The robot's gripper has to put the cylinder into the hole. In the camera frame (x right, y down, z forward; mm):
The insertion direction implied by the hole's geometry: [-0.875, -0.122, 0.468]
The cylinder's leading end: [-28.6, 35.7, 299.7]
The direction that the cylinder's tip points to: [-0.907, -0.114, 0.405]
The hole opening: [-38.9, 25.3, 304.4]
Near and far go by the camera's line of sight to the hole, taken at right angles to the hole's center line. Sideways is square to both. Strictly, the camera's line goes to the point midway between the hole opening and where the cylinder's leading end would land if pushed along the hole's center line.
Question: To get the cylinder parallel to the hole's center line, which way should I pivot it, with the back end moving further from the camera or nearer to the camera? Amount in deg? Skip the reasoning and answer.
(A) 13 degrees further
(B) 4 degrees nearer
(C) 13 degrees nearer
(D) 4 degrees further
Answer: B

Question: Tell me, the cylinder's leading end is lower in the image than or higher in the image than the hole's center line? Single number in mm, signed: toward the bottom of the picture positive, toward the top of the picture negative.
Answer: +8.6

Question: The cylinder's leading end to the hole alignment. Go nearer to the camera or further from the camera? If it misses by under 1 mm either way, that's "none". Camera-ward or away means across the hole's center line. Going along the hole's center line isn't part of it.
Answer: Nearer

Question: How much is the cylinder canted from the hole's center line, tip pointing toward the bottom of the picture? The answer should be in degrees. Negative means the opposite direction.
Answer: +1
